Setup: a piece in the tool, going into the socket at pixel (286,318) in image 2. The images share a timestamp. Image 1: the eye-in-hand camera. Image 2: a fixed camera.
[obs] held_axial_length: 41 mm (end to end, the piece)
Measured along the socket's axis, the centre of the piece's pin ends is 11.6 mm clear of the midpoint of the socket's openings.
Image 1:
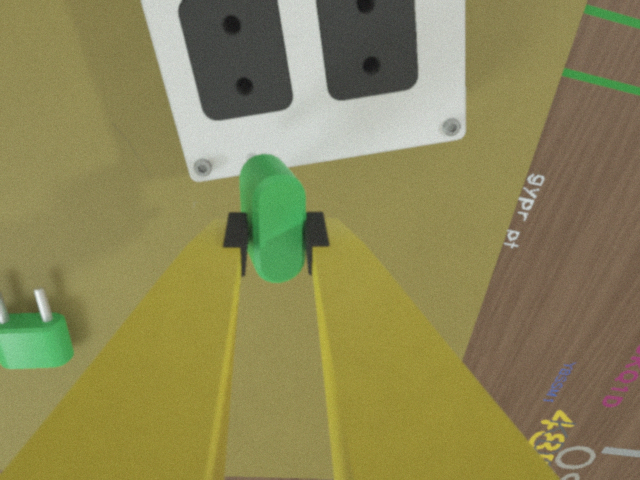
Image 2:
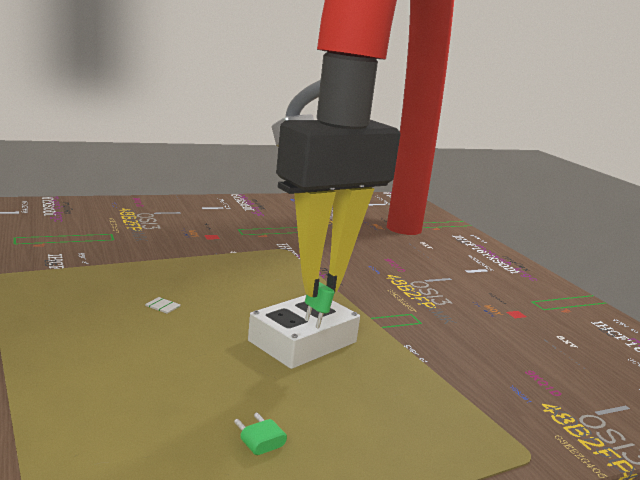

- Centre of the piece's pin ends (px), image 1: (253, 185)
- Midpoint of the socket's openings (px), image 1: (238, 56)
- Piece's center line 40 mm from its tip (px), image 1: (280, 232)
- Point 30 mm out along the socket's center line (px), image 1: (231, 74)
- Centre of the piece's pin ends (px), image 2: (311, 324)
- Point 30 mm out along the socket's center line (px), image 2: (289, 292)
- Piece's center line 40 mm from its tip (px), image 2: (322, 286)
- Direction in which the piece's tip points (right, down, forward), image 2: [-0.26, 0.95, 0.17]
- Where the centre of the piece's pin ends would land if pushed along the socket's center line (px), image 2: (310, 334)
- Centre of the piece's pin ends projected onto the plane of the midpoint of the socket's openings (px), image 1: (254, 173)
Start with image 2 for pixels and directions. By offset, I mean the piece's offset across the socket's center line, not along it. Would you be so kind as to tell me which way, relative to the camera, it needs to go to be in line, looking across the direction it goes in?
Away from the camera
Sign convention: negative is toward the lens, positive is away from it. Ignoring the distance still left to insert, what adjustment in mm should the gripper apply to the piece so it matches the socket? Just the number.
29.9
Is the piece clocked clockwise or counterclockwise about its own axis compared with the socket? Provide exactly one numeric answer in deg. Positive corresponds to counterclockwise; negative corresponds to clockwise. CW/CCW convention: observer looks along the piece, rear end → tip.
-10
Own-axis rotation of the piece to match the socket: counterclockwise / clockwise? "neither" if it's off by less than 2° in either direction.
Counterclockwise
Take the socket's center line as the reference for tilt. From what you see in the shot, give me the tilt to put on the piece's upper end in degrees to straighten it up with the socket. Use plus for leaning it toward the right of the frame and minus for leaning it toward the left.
-9°
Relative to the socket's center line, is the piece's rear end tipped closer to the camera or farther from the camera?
Farther
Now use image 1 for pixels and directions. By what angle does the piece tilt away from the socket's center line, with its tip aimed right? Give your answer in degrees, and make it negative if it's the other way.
-12
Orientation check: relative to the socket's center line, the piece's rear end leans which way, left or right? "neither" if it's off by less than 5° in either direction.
Right
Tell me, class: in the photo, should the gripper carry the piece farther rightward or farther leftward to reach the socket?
It should carry it farther leftward.
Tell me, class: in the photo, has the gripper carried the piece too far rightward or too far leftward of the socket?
It has carried it too far rightward.
